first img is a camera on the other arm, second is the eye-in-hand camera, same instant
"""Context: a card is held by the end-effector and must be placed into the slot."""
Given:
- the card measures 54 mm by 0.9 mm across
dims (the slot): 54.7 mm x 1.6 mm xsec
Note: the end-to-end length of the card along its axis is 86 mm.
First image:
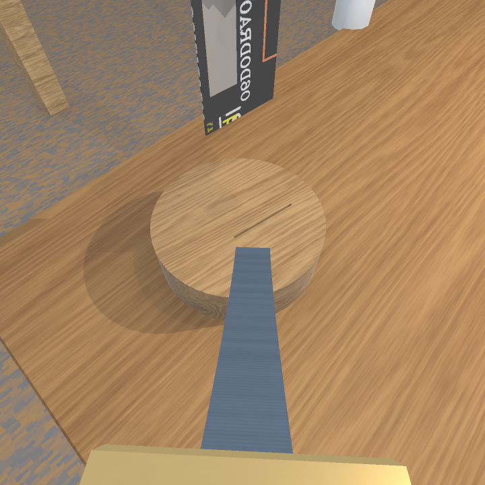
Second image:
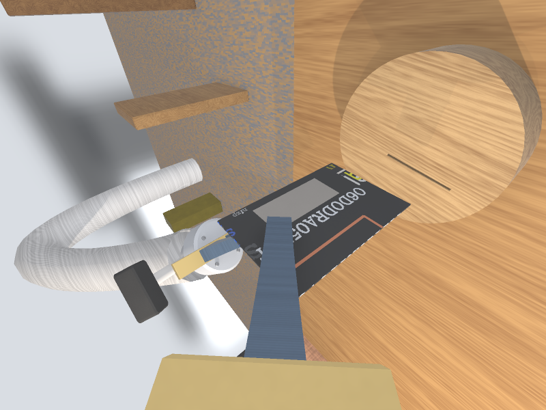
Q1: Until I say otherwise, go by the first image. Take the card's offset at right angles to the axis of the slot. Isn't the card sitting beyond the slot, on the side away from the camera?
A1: Yes
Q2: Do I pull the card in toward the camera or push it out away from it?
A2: Pull it in toward the camera, 17 mm.
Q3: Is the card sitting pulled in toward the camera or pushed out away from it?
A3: Pushed out away from the camera, 17 mm.
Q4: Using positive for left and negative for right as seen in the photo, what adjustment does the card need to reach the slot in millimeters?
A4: -18 mm
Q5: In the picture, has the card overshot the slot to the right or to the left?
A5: It has overshot to the left.
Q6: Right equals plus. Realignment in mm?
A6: 18 mm
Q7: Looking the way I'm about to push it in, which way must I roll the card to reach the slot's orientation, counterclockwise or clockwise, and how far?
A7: Clockwise, 7°.
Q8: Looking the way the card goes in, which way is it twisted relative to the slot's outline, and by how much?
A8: Counterclockwise, 7°
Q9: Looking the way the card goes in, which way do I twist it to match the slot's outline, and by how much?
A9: Clockwise, 7°
